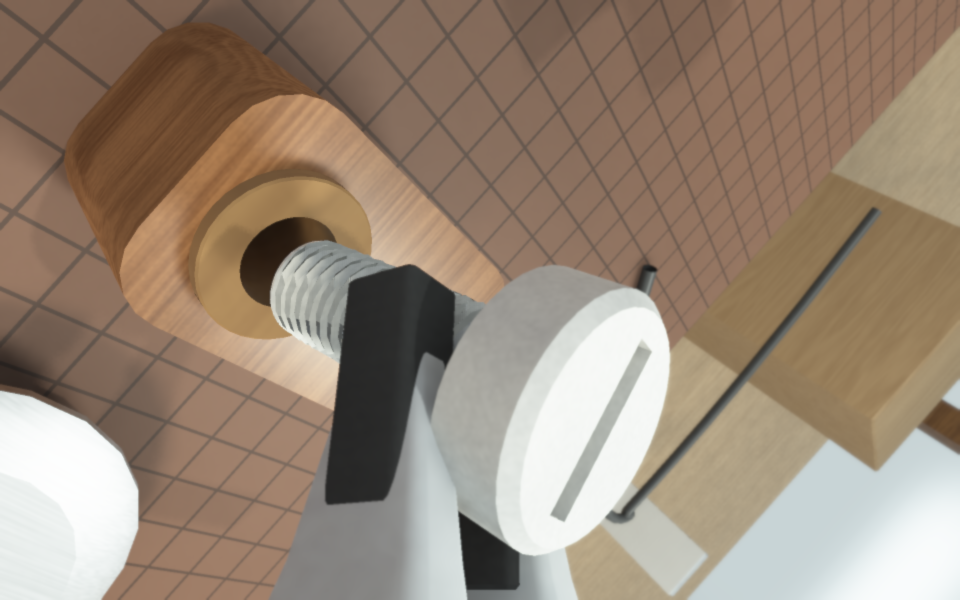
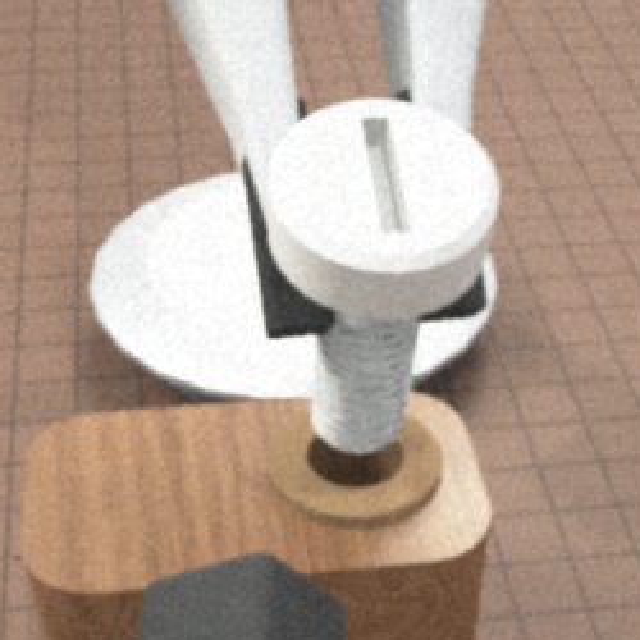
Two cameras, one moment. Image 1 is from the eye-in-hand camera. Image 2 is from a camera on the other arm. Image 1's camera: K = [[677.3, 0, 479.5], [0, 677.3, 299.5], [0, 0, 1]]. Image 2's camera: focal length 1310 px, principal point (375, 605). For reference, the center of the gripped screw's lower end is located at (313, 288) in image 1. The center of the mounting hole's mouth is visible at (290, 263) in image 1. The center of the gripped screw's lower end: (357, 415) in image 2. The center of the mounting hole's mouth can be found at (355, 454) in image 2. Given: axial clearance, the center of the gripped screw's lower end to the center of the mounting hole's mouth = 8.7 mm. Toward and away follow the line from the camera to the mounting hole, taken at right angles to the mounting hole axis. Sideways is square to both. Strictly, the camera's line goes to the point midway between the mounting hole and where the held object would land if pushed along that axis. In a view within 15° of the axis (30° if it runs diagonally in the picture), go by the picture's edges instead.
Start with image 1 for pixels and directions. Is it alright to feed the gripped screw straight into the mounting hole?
Not yet. Tilt the gripped screw's rear end 15 deg left and 4 deg farther from the camera, pivoting on its tip. Then push it straight in.
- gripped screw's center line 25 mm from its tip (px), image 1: (422, 341)
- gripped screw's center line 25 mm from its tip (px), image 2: (369, 317)
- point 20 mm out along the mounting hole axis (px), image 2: (357, 359)
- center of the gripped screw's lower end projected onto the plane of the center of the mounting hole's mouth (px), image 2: (357, 455)
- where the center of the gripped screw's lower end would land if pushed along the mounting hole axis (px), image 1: (290, 261)
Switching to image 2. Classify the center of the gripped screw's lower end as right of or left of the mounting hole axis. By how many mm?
0.3 mm right
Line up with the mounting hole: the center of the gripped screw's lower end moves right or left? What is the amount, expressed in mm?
0.3 mm left
